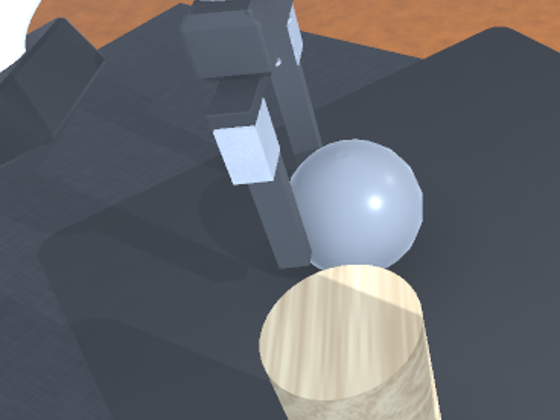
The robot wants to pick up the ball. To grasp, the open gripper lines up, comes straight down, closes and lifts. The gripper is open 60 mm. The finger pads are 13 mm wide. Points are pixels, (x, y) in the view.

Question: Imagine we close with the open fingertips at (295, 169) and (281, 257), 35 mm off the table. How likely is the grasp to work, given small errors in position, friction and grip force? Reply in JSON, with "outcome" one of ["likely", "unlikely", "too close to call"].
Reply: {"outcome": "unlikely"}
